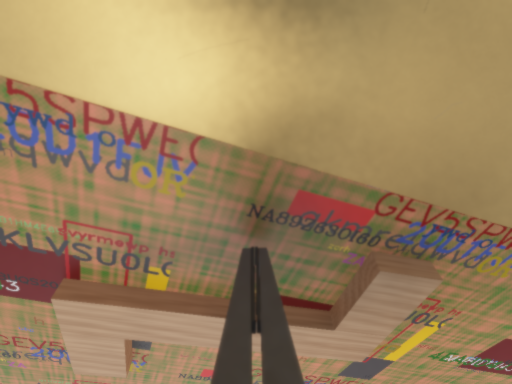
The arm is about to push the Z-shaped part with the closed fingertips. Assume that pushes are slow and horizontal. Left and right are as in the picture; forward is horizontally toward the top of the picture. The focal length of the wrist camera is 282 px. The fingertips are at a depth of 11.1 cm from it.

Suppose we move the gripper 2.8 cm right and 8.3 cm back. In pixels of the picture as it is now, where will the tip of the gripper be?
(304, 352)

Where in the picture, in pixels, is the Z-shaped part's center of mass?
(229, 324)

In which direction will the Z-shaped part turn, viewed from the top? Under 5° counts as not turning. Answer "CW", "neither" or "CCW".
CW

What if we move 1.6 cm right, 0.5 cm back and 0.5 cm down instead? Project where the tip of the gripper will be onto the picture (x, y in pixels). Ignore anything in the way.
(291, 251)

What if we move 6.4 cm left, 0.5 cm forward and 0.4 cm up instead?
(80, 256)

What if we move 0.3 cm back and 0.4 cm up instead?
(254, 266)
